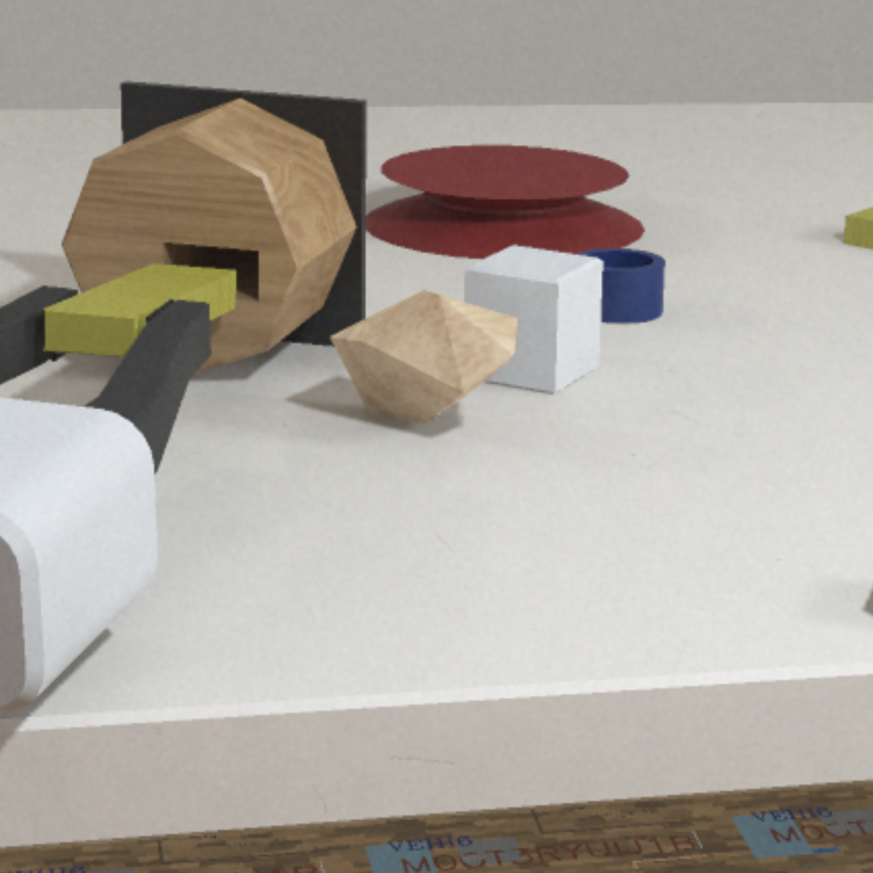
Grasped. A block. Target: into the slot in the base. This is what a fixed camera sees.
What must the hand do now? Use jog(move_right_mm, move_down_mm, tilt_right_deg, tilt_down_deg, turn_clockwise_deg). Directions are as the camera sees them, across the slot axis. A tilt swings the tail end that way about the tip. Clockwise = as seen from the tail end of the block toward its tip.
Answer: jog(2.8, -2.7, -3, 6, 0)
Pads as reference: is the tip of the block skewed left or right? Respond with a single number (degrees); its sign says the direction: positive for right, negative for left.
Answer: -4
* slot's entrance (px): [211, 271]
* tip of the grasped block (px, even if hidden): [194, 285]
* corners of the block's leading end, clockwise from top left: [155, 265], [235, 271], [234, 305], [154, 299]
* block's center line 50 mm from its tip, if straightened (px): [125, 332]
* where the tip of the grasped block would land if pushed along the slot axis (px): [202, 280]
